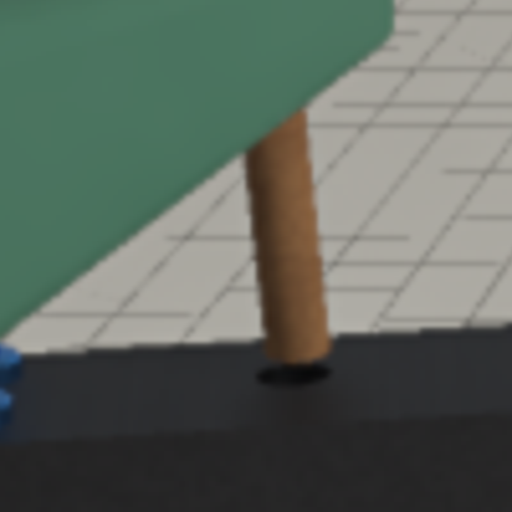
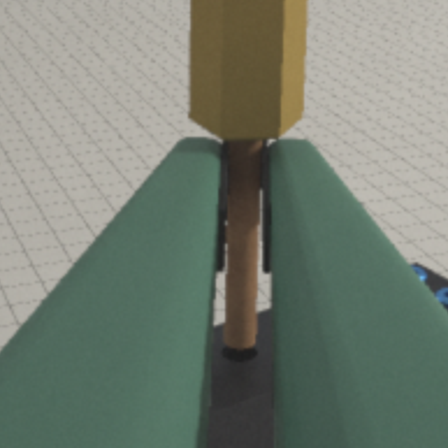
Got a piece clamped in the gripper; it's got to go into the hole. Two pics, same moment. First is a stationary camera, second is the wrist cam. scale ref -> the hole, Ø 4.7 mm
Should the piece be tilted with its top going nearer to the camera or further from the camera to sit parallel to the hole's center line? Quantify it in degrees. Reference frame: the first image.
Further, 4 degrees

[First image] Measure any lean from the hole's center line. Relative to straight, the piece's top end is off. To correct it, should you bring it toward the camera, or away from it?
away
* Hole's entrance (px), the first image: (293, 374)
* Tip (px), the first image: (297, 349)
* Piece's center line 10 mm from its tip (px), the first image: (281, 198)
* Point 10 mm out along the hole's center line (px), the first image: (283, 219)
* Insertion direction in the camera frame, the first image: [0.05, 0.97, 0.24]
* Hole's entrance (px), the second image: (239, 352)
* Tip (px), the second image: (239, 340)
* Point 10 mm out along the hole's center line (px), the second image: (240, 280)
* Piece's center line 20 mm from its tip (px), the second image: (243, 199)
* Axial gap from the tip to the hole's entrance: 1 mm
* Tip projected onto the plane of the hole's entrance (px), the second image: (239, 350)
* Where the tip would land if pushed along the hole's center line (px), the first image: (299, 372)
